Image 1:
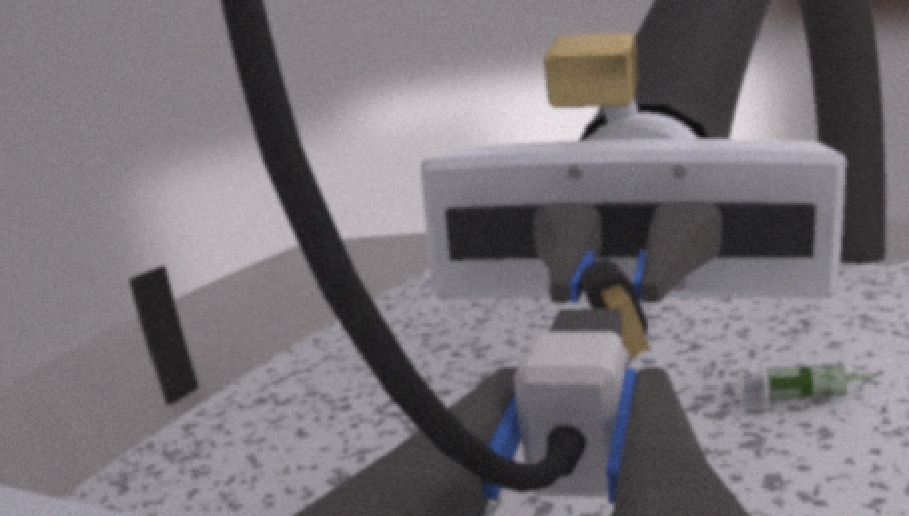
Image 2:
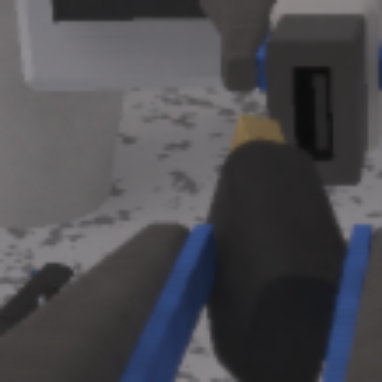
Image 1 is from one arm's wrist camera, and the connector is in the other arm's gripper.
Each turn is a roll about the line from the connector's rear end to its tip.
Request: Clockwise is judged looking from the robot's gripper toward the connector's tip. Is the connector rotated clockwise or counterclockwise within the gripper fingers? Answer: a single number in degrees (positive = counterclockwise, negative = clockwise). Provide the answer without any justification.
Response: -20

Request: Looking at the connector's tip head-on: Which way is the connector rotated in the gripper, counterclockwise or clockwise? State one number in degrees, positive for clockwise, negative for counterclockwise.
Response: -20

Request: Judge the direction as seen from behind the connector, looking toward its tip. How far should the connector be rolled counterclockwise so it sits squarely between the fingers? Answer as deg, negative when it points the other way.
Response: 20

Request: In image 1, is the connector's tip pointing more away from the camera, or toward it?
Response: Toward

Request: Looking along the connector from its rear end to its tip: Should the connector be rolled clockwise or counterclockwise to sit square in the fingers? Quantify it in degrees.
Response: Counterclockwise, 20 degrees
